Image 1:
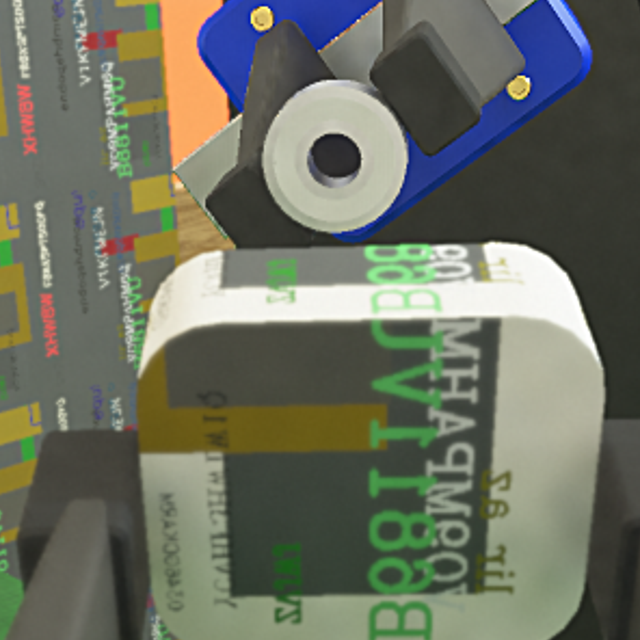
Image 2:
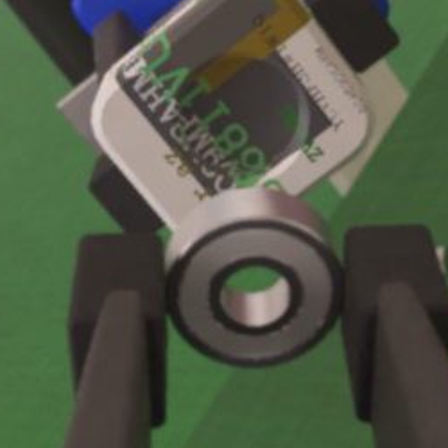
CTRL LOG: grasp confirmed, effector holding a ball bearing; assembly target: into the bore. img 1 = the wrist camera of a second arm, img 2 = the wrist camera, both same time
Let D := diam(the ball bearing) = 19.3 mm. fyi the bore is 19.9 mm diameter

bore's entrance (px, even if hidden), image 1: [349, 414]
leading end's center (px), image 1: [334, 160]
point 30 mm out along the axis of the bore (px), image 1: [341, 283]
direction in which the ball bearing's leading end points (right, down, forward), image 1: [-0.13, 0.42, -0.90]
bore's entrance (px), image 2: [240, 120]
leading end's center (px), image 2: [252, 265]
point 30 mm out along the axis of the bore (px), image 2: [244, 170]
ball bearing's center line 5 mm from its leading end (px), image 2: [254, 289]
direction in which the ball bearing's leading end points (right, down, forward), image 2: [0.00, -0.57, 0.82]
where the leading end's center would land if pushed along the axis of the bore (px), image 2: [240, 120]
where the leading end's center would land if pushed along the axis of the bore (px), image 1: [348, 414]

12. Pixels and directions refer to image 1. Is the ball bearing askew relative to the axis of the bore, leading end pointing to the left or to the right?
left

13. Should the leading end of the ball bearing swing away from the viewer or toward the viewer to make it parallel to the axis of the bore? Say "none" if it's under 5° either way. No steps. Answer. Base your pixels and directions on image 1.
away

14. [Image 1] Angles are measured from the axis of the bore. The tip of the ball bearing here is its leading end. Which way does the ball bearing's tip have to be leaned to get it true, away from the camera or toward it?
Away

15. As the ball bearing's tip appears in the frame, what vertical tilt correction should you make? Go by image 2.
Tip tilted down

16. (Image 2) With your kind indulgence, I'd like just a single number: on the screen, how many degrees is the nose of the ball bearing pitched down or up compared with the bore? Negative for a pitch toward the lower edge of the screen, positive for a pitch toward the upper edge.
+11°
